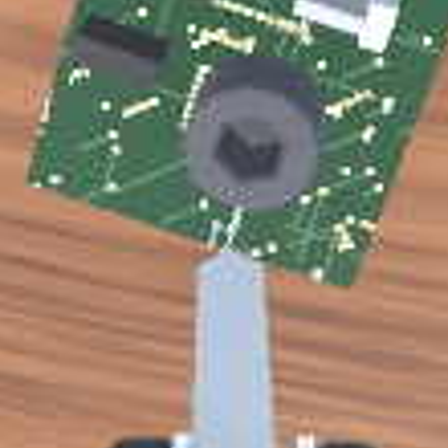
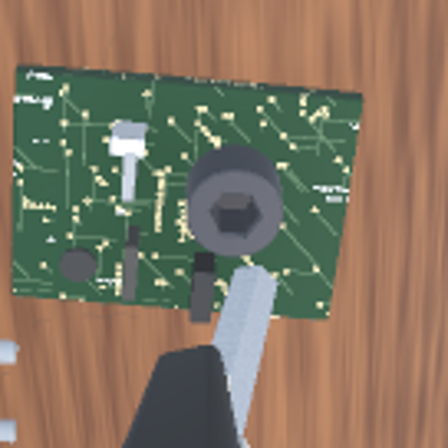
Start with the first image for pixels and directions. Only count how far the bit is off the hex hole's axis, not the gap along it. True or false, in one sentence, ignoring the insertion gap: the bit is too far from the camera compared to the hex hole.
True, it is too far from the camera.

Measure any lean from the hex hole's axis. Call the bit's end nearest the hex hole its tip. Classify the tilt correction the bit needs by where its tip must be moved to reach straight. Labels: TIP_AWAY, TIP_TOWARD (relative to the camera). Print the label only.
TIP_TOWARD

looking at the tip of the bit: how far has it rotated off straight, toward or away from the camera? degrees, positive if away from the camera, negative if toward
+8°

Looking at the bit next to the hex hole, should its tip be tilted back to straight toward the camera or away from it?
Its tip should be tilted back toward the camera.

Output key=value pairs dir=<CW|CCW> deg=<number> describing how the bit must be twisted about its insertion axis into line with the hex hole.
dir=CW deg=19

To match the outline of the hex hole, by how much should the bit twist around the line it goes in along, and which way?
Clockwise, 19°.

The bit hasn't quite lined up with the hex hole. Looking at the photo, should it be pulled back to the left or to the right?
It should be pulled back to the left.

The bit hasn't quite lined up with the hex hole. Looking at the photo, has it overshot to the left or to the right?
It has overshot to the right.

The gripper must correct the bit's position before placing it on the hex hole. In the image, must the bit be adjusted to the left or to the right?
To the left

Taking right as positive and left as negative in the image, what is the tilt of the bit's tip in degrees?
-6°

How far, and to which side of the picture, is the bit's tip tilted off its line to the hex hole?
6° to the left

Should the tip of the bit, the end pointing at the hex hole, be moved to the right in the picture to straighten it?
Yes
